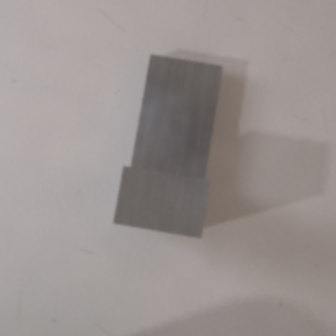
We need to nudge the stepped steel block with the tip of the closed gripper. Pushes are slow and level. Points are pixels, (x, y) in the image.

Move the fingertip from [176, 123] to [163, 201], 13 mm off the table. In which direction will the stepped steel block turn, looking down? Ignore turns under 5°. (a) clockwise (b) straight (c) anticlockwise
b
